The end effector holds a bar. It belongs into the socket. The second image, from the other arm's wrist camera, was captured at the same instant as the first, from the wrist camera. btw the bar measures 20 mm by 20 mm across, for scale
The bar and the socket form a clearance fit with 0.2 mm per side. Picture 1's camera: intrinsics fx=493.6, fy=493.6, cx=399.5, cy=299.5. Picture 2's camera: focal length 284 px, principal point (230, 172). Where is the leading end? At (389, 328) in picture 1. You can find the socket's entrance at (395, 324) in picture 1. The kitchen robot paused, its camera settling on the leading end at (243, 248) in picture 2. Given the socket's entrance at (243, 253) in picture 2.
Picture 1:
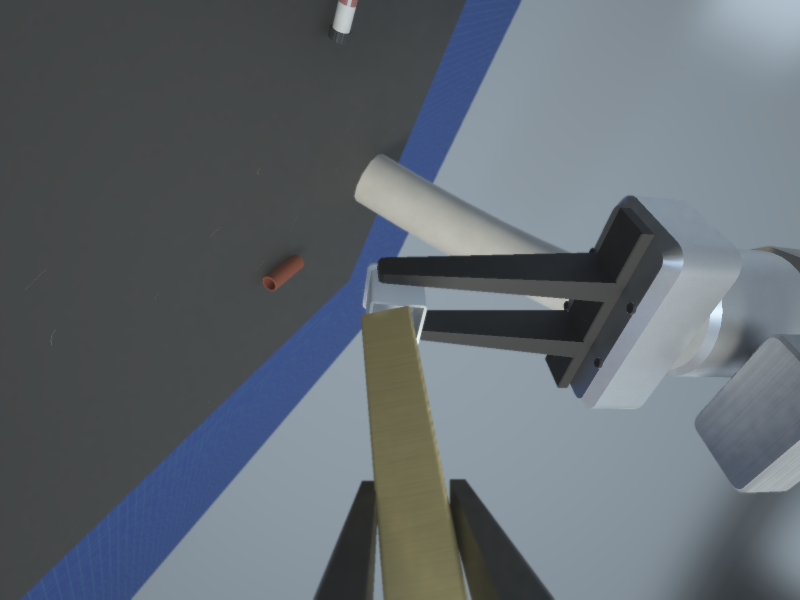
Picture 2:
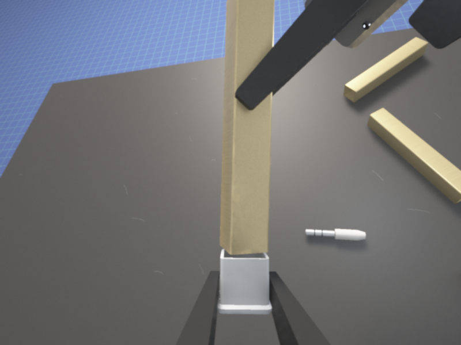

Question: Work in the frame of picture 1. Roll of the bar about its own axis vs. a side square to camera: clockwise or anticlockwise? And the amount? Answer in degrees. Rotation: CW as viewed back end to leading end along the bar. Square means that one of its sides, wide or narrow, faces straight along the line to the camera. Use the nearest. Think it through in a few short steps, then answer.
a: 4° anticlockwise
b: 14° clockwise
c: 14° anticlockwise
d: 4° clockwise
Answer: Across its leading end, its midline runs from (365, 333) to (413, 323)
Square to the camera, that would run from (364, 331) to (413, 324)
So it's rolled about 4° anticlockwise
Answer: a
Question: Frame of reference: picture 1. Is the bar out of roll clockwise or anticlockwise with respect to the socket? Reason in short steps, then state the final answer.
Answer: Across its leading end, its midline runs from (365, 333) to (413, 323)
Matched to the socket, that would run from (364, 327) to (413, 328)
So it's rolled about 18° anticlockwise
Answer: Anticlockwise
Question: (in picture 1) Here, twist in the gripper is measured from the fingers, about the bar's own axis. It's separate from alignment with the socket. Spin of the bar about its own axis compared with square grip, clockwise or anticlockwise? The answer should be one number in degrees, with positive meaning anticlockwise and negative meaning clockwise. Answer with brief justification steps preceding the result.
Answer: Across its leading end, its midline runs from (365, 333) to (413, 323)
Square in the fingers, that would run from (364, 330) to (413, 326)
So it's rolled about 10° anticlockwise
Answer: +10
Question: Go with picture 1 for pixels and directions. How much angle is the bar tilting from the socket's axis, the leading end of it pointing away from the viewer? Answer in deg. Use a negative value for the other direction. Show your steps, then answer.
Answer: If it were straight, the bar would be seen about 44° from end-on
It's seen about 44° from end-on
Its back end leans 44 - 44 = 0°
Answer: 0
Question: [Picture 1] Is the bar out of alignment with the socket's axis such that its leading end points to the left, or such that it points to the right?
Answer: Left
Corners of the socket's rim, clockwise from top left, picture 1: (373, 303), (424, 308), (415, 343), (368, 339)
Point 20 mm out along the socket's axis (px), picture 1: (396, 360)
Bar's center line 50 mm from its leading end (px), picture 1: (404, 431)
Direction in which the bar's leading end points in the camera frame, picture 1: [-0.11, -0.64, 0.76]
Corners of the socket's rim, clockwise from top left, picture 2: (224, 249), (261, 250), (266, 258), (223, 257)
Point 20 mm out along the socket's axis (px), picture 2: (244, 213)
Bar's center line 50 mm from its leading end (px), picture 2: (245, 151)
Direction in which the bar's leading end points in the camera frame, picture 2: [-0.03, 1.00, 0.00]
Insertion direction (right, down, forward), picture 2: [-0.01, 1.00, -0.08]
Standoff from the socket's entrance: 2.3 mm
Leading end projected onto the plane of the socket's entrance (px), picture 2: (242, 252)
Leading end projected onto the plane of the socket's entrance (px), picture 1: (389, 324)
